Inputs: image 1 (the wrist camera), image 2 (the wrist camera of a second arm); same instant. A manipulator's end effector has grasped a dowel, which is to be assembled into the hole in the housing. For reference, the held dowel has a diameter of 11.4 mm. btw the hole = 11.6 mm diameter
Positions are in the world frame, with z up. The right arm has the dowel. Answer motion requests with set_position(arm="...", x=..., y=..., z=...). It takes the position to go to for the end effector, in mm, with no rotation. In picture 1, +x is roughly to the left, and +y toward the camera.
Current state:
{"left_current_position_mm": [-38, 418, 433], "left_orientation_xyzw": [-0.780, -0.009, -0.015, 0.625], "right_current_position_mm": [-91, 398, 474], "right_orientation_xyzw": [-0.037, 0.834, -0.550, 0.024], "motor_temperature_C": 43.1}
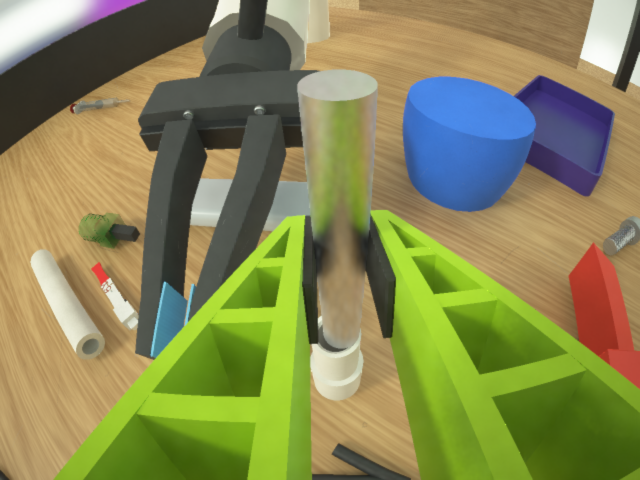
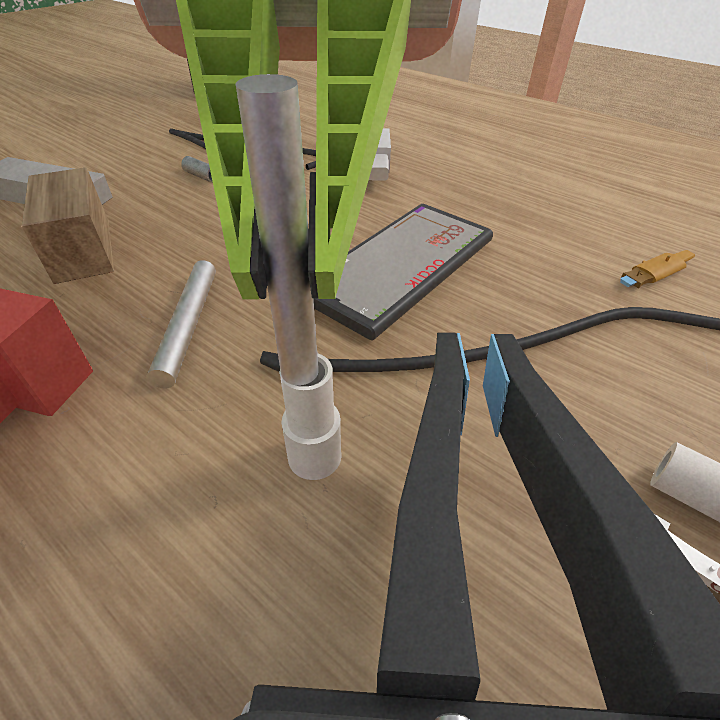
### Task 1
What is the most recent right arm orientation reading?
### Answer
[-0.037, 0.834, -0.550, 0.024]

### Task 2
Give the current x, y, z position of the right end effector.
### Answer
[-91, 398, 474]

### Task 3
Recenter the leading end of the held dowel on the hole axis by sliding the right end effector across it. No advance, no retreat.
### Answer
set_position(arm="right", x=-89, y=399, z=474)
